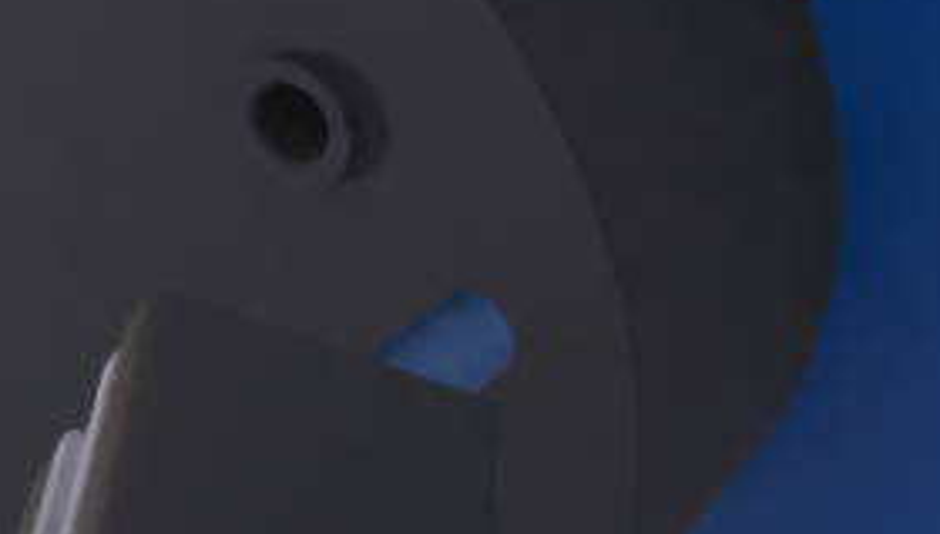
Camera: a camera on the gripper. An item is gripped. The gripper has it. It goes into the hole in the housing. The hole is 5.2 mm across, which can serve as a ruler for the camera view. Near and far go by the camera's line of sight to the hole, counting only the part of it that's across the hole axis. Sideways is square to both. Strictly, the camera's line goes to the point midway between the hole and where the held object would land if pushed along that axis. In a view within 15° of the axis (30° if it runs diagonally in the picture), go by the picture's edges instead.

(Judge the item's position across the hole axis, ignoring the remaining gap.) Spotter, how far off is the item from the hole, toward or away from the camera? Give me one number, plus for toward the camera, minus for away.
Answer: +8 mm
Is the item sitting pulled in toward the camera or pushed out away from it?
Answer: Pulled in toward the camera, 8 mm.
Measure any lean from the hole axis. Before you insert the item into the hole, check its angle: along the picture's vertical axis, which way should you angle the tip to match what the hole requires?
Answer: Up
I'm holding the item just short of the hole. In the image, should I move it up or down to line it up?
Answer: up
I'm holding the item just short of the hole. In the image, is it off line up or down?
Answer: down
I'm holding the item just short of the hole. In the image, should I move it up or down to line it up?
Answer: up
